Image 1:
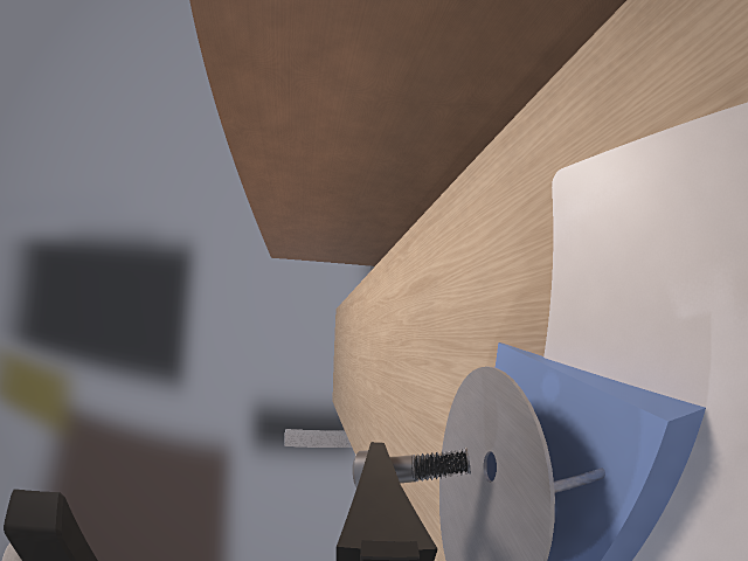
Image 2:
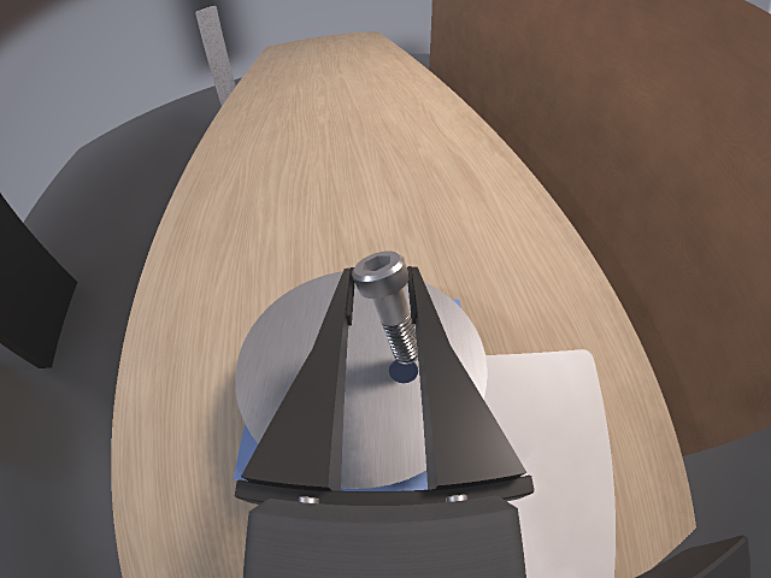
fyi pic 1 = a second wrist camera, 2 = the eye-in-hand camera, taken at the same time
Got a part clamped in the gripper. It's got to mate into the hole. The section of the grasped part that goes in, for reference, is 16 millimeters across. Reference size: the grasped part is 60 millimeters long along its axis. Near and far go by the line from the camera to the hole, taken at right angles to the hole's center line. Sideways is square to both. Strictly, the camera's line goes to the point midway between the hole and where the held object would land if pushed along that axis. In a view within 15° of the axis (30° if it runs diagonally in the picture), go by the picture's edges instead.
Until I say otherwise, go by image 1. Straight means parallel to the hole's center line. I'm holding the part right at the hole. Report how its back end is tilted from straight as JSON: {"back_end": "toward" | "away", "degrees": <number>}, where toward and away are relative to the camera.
{"back_end": "away", "degrees": 19}

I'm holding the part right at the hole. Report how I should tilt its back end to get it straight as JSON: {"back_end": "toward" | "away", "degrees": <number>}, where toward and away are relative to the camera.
{"back_end": "toward", "degrees": 19}

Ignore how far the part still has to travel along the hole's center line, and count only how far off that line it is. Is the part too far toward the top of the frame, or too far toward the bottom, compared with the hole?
Too far toward the top

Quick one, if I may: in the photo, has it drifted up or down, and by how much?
Up, 4.4 mm

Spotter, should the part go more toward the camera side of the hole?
Yes

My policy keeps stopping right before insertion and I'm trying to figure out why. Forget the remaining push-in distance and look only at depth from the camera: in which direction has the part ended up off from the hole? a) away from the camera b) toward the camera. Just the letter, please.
a

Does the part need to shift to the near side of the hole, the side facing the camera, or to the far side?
near

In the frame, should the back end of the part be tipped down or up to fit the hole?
up

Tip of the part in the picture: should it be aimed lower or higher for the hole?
lower
